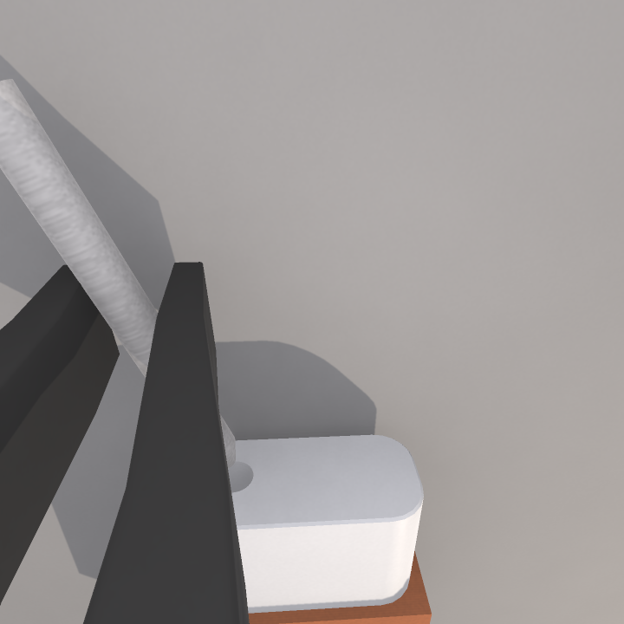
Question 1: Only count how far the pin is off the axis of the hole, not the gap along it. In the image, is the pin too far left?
Yes
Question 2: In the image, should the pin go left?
No
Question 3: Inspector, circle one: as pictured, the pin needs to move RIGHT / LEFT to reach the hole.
Right
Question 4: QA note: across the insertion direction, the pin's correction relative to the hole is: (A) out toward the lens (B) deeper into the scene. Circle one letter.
A
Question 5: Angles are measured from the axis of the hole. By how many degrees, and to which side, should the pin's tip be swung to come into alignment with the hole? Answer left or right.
20 degrees, left
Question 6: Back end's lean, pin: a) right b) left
b
